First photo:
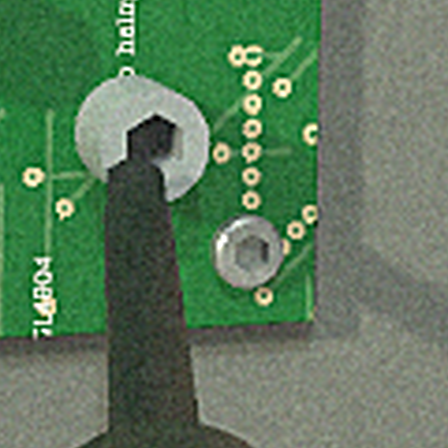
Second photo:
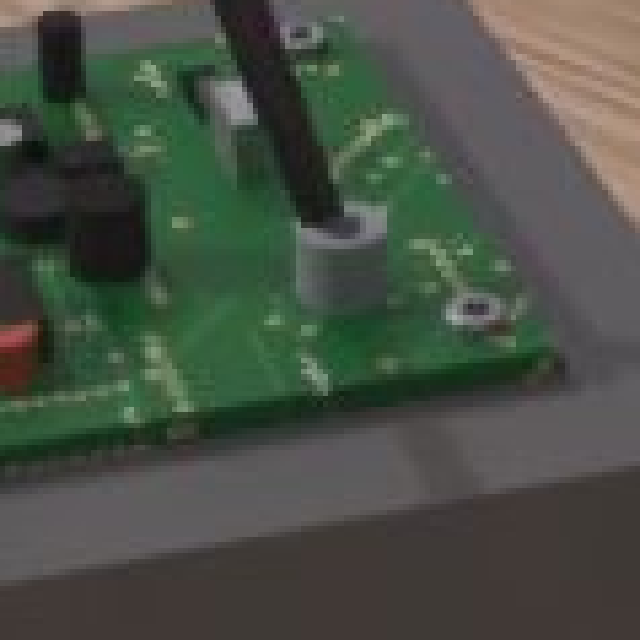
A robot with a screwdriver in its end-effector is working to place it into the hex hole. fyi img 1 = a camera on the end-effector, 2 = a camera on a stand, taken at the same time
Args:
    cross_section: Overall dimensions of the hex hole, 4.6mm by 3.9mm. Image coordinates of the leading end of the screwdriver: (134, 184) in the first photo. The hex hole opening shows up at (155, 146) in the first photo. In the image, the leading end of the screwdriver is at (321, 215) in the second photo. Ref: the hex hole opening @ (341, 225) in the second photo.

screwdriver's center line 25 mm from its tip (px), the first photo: (141, 272)
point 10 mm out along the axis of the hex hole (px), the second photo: (337, 116)

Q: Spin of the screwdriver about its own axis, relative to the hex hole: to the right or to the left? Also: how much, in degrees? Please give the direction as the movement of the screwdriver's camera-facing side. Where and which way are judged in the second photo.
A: 0.0 degrees

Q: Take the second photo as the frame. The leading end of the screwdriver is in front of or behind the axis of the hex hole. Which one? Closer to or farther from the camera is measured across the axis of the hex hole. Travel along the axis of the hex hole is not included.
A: in front

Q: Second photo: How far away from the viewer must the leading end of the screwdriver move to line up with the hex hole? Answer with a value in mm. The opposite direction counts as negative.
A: 3
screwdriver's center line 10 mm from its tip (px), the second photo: (283, 116)
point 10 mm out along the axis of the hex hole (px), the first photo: (203, 175)
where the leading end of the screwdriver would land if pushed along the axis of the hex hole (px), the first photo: (124, 177)

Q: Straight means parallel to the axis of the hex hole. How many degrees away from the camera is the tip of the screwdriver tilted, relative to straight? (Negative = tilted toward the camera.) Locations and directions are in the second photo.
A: 4.7°
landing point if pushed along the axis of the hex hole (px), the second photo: (322, 241)
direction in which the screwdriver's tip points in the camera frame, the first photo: [0.02, -0.04, 1.00]

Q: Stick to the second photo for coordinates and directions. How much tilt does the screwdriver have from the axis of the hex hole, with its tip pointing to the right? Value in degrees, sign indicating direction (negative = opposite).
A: 15.9

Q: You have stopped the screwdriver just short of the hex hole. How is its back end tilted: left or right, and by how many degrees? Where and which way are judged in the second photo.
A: Left, 15.9°
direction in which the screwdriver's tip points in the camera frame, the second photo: [0.33, 0.83, 0.45]

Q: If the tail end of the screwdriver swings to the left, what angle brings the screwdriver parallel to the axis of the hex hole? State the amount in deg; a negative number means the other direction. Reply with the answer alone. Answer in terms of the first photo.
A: -16.6

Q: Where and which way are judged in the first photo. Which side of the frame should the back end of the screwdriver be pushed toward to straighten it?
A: Right
